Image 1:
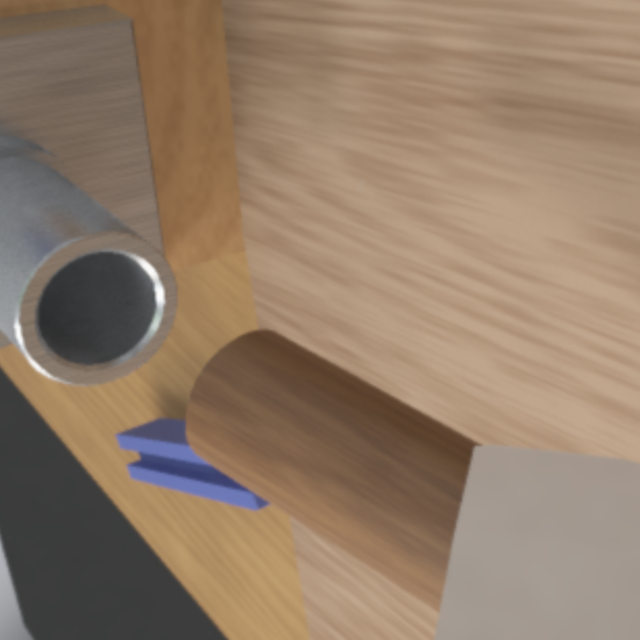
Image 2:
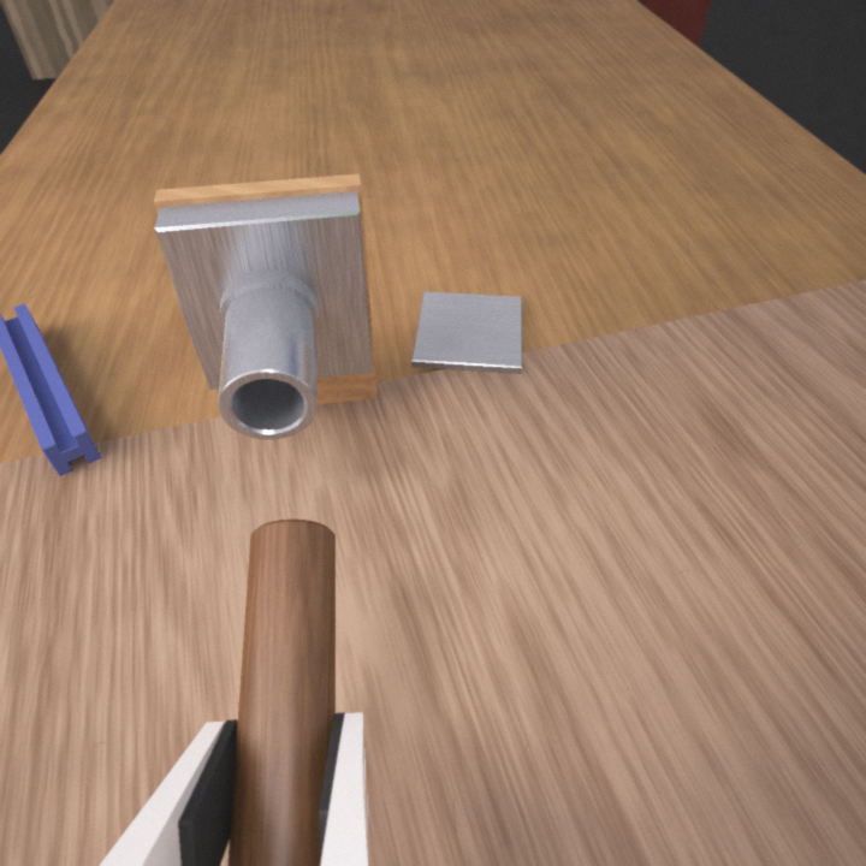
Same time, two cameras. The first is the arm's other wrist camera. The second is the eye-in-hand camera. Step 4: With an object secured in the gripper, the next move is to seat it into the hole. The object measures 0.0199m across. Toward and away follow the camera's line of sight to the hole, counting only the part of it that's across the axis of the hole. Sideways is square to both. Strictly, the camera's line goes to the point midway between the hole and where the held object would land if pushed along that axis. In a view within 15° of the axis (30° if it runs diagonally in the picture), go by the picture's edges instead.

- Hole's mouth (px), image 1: (101, 311)
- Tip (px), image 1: (236, 393)
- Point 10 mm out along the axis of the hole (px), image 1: (128, 336)
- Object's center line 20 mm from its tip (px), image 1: (346, 458)
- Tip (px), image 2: (293, 533)
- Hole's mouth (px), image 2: (268, 407)
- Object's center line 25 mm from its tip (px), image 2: (290, 640)
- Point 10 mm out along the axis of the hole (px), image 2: (268, 433)
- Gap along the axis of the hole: 42.7 mm
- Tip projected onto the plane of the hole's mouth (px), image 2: (291, 407)
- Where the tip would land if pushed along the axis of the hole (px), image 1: (101, 275)

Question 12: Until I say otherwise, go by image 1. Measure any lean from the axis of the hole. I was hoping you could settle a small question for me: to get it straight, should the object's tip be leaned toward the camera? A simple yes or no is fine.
No

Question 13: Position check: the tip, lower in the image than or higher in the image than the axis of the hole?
Higher

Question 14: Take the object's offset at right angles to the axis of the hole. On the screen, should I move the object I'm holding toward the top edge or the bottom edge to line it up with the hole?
bottom

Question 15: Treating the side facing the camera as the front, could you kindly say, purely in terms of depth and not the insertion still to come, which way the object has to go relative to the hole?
Toward the back
